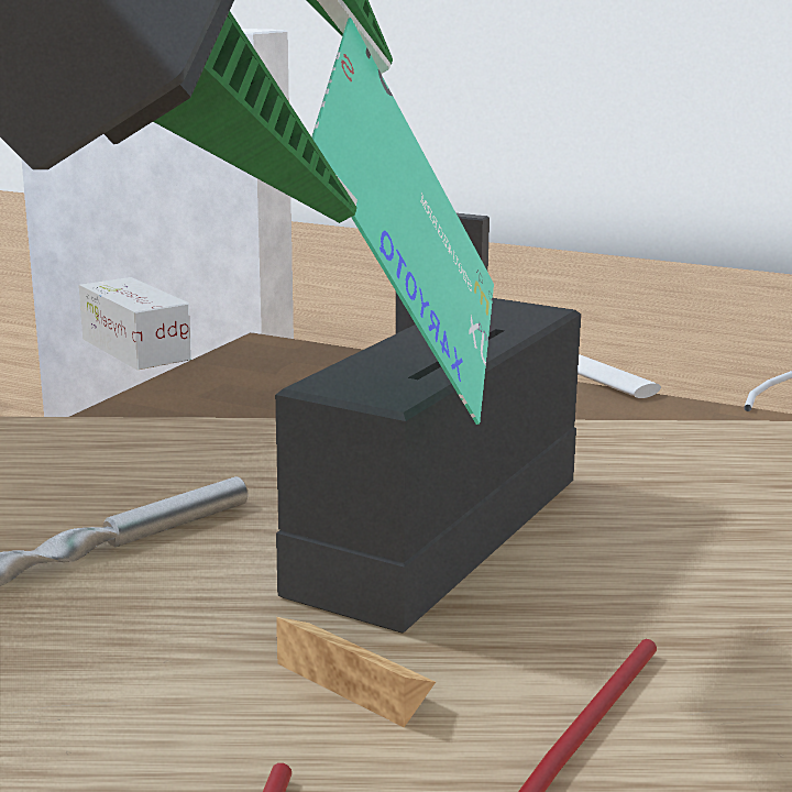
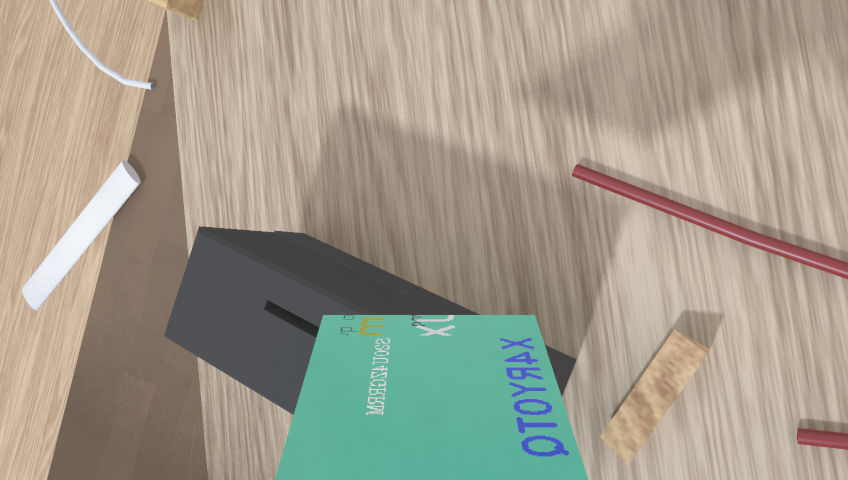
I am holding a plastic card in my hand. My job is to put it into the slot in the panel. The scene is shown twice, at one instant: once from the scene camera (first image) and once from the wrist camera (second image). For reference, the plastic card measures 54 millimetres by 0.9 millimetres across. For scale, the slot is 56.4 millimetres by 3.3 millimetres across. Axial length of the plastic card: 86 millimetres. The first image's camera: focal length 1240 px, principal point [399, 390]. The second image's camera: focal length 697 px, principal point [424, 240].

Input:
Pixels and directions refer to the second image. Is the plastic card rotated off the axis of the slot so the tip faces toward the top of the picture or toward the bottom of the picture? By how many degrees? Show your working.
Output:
Tip at [429, 315]
50 mm back along its center line: [430, 437]
If it were straight, that would be at [318, 331]
The difference has a component of 122.9 px toward the bottom of the picture
At about 5.35 px/mm, that's 122.9 / 5.35 = 23.0 mm
Its tail end leans asin(23.0 / 50) = 27° that way, so its tip points toward the top of the picture
=> 27 degrees up
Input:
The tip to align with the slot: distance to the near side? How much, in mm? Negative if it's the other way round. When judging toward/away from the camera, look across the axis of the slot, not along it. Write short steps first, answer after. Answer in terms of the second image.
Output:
The second image: tip at [429, 315], slot at [337, 343]
The first image: tip at [486, 350], slot at [459, 352]
Let g be the gap along the axis, d the offset away from the second image's camera, and s the offset downward in the second image
s ≈ -3.4 mm
In the second image it looks -24.0 mm out along the axis: 0.54 g + 0.84 d + 0.01 s = -24.0
In the first image it looks 0.8 mm out along the axis: 0.96 g + 0.29 d - 0.03 s = 0.8
Solving: g = 11.6 mm, d = -36.0 mm
=> -36.0
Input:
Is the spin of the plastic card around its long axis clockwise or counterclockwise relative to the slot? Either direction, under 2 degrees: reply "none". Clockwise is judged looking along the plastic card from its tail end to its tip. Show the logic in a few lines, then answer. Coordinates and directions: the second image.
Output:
Across its tip, its midline runs from [328, 315] to [529, 315]
Matched to the slot, that would run from [331, 289] to [523, 341]
So it's rolled about 17° counterclockwise
=> counterclockwise
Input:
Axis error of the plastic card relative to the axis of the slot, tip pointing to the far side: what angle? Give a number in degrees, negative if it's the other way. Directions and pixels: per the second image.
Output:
21
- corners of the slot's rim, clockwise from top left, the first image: [407, 377], [495, 329], [505, 330], [417, 379]
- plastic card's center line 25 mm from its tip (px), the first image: [446, 280]
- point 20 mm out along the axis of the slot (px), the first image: [461, 285]
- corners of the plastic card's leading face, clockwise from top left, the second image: [328, 314], [529, 314], [529, 317], [329, 317]
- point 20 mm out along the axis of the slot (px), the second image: [296, 350]
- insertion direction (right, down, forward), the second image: [0.43, 0.04, 0.90]
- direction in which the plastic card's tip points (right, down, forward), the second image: [0.00, -0.36, 0.93]
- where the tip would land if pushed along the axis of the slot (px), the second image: [447, 313]
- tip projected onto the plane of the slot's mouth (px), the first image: [484, 393]
